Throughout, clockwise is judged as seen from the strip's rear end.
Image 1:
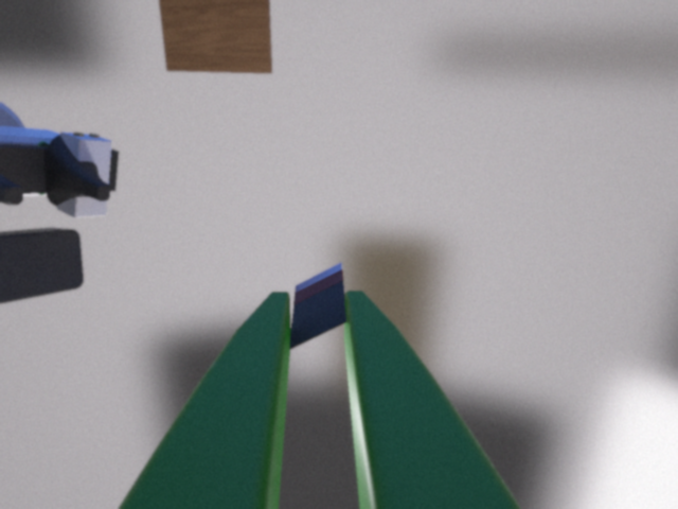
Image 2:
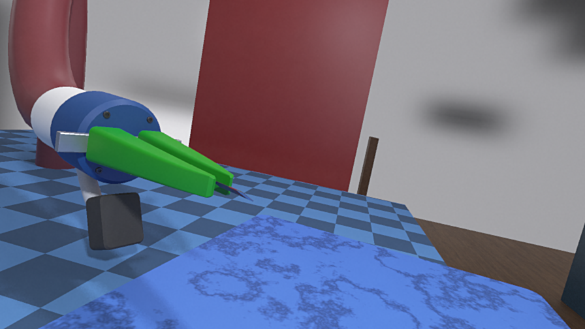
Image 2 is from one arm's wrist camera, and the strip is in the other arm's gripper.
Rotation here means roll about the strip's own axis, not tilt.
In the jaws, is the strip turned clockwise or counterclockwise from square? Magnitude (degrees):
counterclockwise, 29°
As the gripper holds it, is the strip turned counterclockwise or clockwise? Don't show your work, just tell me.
counterclockwise
